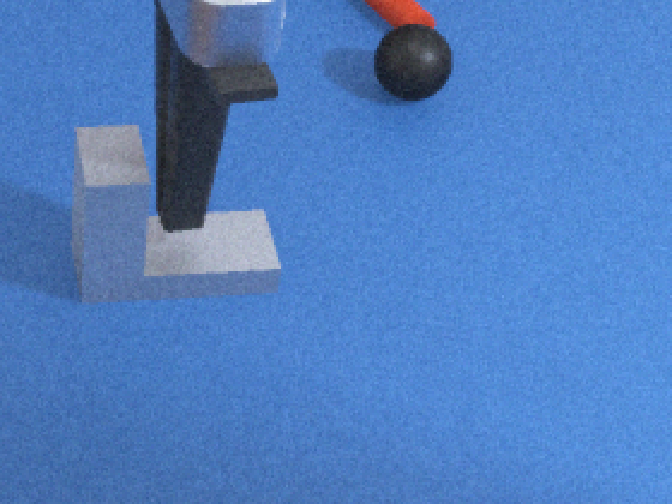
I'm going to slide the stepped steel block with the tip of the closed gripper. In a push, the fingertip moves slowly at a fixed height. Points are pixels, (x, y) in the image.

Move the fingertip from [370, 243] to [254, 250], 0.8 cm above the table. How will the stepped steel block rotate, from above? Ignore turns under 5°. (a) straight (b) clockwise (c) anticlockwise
a
